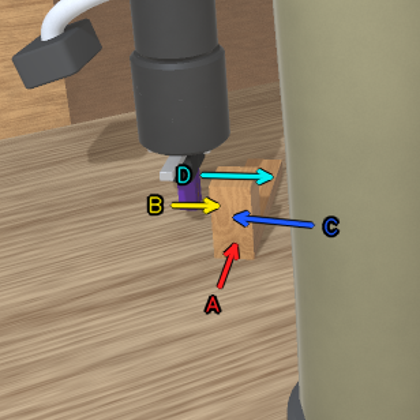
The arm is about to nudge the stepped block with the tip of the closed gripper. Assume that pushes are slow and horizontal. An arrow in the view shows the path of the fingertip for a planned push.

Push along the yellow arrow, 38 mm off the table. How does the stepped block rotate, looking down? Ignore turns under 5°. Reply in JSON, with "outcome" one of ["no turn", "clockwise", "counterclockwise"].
{"outcome": "counterclockwise"}

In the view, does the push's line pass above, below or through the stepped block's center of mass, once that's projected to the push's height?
Below it

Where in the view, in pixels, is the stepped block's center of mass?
[244, 204]

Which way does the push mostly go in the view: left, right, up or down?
right
